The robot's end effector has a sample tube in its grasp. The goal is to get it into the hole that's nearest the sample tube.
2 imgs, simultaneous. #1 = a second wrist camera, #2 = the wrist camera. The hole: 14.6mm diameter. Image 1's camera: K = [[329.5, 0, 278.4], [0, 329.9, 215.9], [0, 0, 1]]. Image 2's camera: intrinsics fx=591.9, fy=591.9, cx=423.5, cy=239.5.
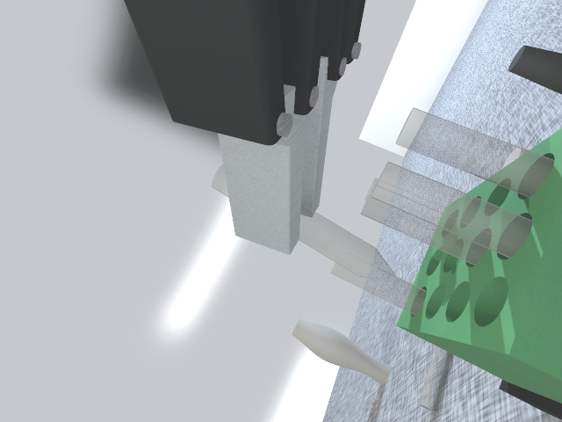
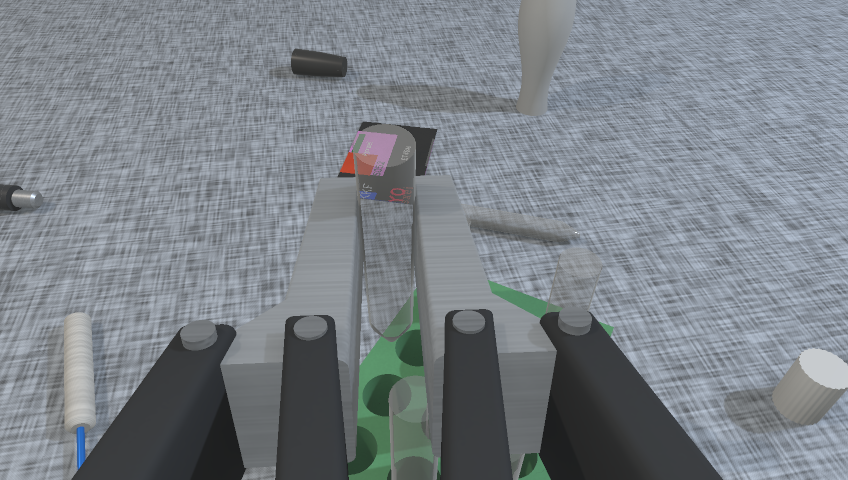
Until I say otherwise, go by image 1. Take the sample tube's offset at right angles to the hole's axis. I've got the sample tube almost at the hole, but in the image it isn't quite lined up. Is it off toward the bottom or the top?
bottom
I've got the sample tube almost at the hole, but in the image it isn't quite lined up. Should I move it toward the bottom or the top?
top
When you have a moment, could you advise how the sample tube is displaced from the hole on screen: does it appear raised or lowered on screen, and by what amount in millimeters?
Lowered, 2 mm
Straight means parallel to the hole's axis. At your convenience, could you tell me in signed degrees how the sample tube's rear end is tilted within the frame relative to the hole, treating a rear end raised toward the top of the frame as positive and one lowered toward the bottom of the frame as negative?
+6°
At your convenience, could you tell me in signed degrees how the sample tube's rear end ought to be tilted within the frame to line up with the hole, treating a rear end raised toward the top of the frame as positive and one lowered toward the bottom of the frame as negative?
-6°
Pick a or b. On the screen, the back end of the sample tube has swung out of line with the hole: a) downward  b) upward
b
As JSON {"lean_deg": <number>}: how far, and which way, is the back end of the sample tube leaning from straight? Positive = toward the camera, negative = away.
{"lean_deg": 7}
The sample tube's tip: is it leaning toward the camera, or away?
away
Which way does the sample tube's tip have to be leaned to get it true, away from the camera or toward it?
Toward
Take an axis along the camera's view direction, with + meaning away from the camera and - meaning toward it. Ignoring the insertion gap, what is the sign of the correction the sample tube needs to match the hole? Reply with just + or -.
-
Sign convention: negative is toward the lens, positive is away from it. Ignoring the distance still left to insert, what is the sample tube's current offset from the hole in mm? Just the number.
5
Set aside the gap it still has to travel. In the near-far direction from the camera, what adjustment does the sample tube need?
Move it nearer the camera.
